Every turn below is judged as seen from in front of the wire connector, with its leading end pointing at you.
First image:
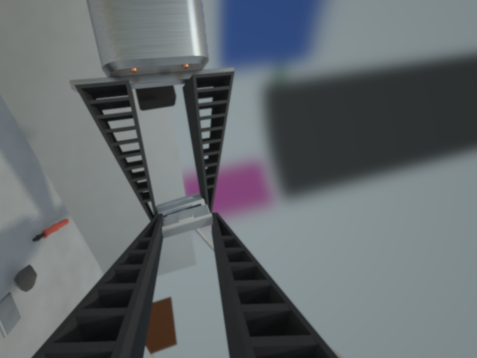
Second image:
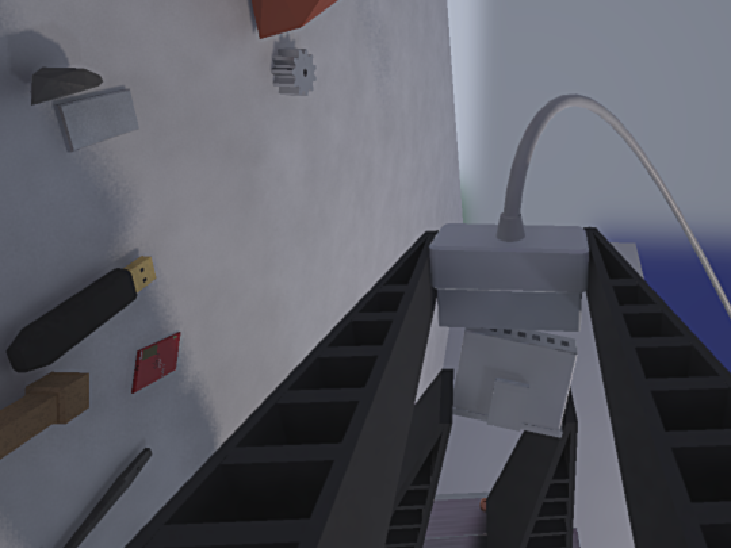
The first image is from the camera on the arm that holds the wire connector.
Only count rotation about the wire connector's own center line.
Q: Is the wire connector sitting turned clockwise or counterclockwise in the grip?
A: clockwise
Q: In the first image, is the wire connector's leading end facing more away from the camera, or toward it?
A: away
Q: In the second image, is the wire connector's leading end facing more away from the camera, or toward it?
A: toward
